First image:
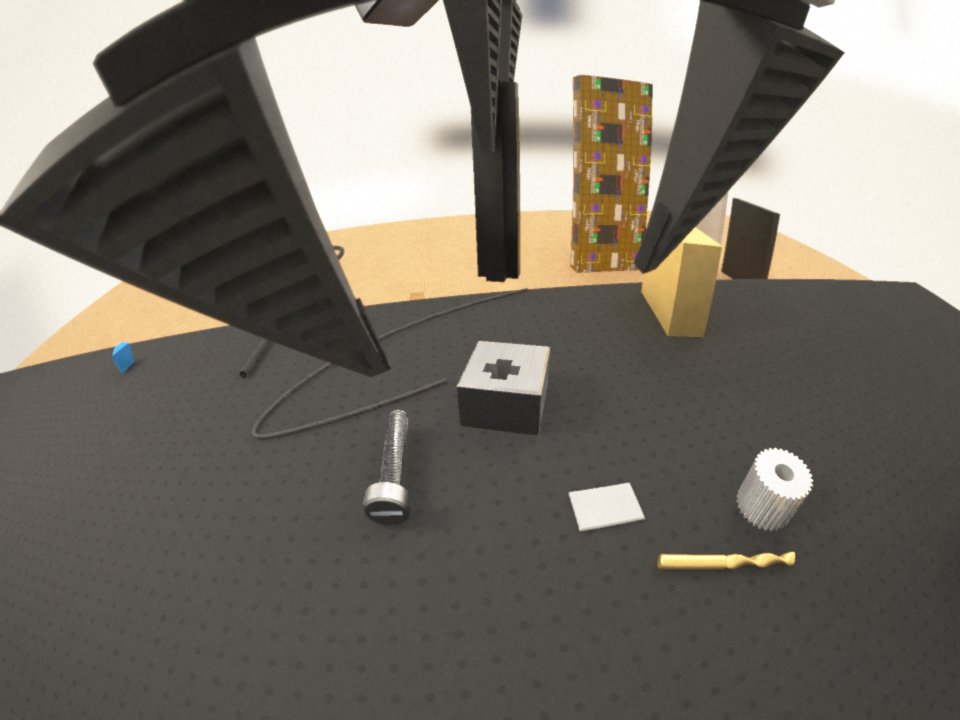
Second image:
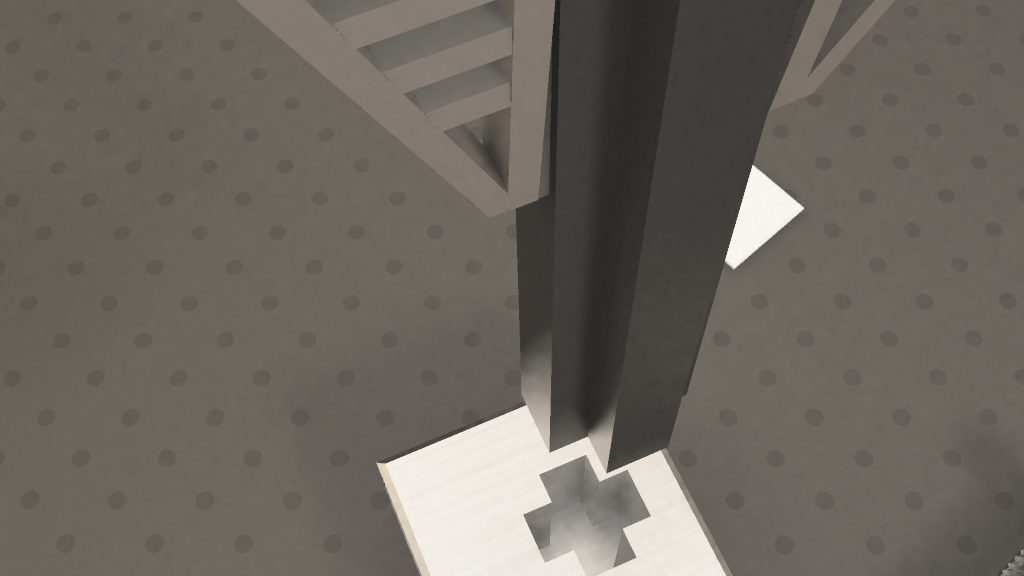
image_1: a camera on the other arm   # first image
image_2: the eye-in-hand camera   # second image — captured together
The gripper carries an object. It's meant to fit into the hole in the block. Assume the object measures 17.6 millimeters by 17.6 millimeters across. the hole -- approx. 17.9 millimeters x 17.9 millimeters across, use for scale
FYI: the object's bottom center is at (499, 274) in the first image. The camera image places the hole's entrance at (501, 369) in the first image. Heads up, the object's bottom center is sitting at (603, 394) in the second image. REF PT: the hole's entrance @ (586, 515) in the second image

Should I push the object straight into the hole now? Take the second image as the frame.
Yes. It's lined up and straight, so slide it straight in.
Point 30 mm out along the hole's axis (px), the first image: (500, 314)
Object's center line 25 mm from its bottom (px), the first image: (498, 219)
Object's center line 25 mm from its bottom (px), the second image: (616, 297)
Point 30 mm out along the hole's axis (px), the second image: (595, 450)
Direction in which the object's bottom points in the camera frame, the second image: [0.02, 0.46, 0.89]
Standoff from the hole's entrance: 49.5 mm
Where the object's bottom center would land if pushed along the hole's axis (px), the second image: (587, 515)
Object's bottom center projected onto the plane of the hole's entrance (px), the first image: (501, 369)
